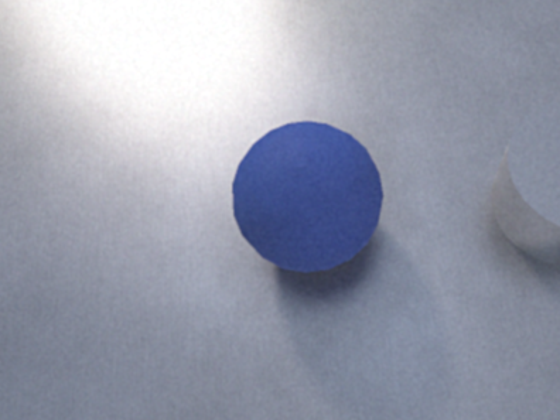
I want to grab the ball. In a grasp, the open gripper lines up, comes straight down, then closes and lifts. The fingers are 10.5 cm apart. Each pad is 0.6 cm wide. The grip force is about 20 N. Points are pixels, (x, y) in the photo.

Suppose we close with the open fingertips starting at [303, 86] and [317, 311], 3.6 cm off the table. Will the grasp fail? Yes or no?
No
